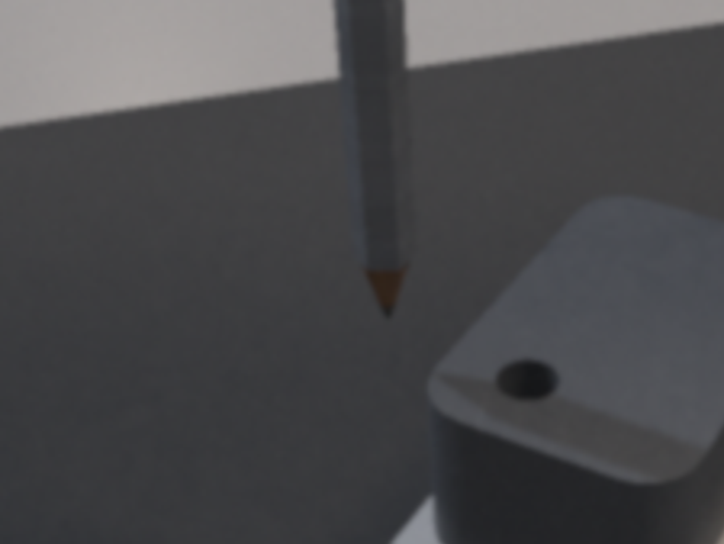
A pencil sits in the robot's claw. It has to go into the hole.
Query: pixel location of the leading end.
(388, 316)

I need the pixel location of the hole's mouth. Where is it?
(527, 379)

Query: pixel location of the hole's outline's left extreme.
(495, 381)

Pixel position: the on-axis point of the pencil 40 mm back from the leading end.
(372, 51)

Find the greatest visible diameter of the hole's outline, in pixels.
64 px

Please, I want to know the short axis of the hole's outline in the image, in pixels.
41 px

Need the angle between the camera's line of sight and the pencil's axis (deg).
52 degrees

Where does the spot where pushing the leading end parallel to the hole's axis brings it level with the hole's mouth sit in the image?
(390, 358)

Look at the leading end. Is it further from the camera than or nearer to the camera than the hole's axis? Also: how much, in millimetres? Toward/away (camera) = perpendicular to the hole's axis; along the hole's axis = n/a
Further, 5.6 mm

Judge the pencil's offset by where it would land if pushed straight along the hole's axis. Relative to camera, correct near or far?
Near
